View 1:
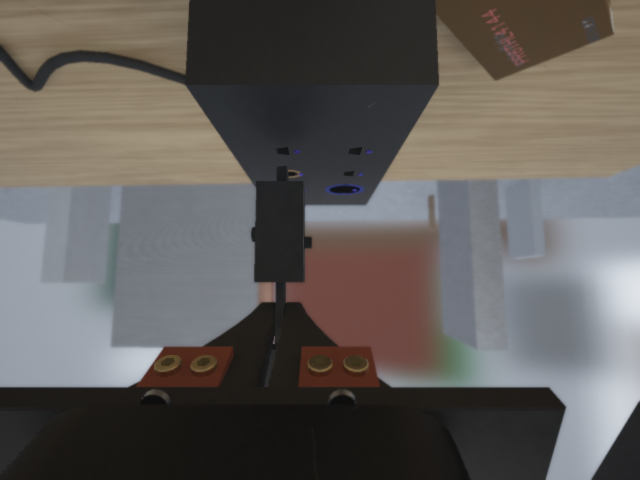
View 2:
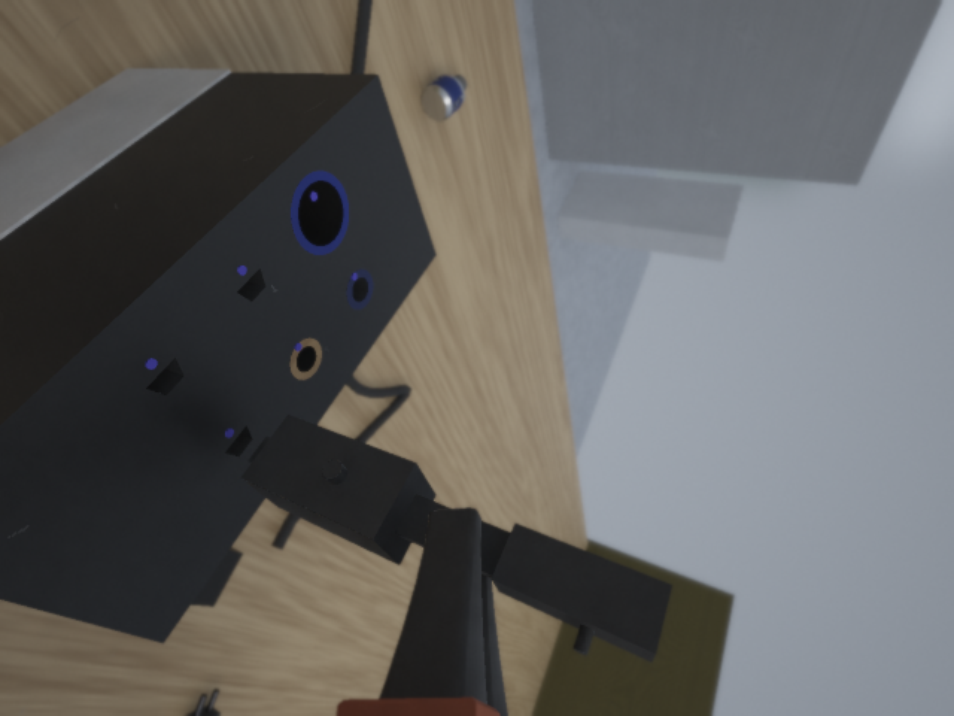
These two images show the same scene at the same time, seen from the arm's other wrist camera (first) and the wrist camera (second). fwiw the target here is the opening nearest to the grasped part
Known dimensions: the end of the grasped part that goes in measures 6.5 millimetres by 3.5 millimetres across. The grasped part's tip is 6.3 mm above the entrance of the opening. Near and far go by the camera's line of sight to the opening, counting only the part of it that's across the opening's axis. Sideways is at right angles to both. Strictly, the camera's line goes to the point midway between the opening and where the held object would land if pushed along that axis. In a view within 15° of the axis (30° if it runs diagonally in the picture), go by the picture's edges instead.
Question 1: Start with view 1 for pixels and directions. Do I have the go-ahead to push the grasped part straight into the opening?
Yes. It's lined up and straight, so slide it straight in.
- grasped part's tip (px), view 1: (282, 168)
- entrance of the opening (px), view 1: (282, 151)
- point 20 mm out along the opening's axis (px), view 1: (282, 207)
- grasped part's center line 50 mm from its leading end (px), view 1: (280, 315)
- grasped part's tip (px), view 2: (260, 452)
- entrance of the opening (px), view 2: (240, 443)
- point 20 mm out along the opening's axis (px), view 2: (307, 472)
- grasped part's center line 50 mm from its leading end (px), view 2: (457, 536)
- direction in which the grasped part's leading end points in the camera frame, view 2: [-0.89, -0.23, 0.40]
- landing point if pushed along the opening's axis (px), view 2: (240, 443)
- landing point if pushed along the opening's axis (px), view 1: (282, 151)
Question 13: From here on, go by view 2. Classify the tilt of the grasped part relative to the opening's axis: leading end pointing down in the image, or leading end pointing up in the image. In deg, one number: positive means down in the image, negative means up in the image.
0
